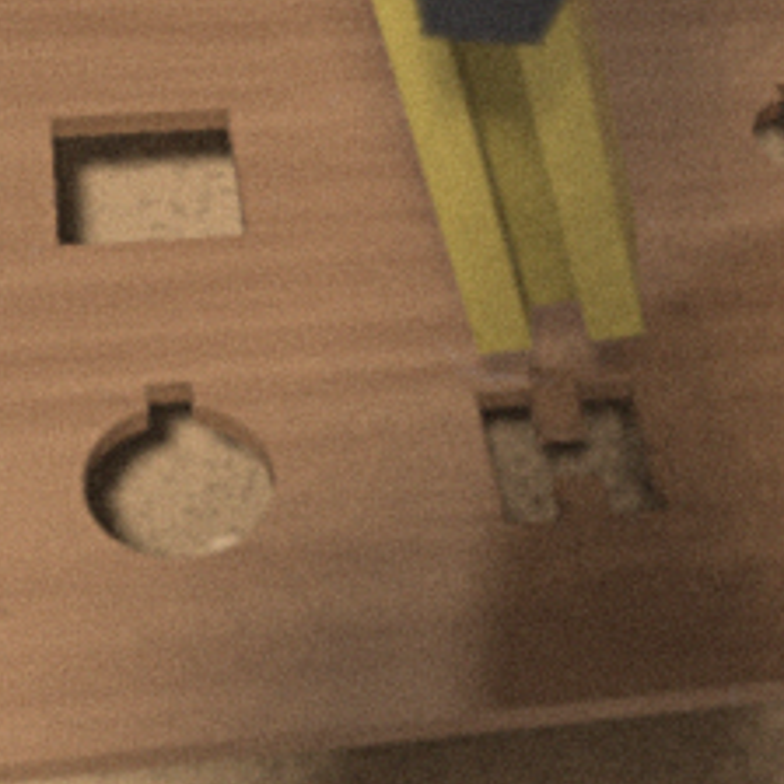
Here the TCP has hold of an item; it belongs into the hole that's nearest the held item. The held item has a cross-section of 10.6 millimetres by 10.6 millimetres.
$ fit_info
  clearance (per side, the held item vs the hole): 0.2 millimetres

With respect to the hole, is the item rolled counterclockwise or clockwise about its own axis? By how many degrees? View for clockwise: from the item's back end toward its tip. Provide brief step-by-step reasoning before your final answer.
Across its tip, its midline runs from x=491, y=295 to x=630, y=277
Matched to the hole, that would run from x=492, y=305 to x=628, y=267
So it's rolled about 11° clockwise
So: 11 deg clockwise
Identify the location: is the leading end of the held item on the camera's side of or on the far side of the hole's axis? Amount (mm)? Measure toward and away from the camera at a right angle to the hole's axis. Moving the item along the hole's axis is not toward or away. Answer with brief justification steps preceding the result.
Tip at x=560, y=286, hole at x=571, y=446
Gap along the axis ≈ 11.9 mm
Pushed straight in, it lands at x=539, y=407
Its miss has a component of 32.0 px away from the camera
Scale that way ≈ 11.3 px/mm
Offset = 32.0 / 11.3 = 2.8 mm
So: 2.8 mm to the far side
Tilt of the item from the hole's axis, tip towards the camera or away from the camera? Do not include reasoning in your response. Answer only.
away
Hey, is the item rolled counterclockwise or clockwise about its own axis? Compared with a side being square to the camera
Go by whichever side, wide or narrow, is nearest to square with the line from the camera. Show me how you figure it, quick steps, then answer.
Across its tip, its midline runs from x=491, y=295 to x=630, y=277
Square to the camera, that would run from x=492, y=304 to x=629, y=269
So it's rolled about 9° clockwise
So: clockwise
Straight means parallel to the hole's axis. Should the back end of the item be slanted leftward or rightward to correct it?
It should be slanted rightward.
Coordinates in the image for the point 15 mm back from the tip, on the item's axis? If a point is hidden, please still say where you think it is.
x=519, y=128
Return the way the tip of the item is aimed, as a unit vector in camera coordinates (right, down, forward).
[0.20, 0.75, 0.62]
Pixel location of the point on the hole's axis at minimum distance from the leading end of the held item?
x=594, y=325
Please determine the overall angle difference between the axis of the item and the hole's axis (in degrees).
17
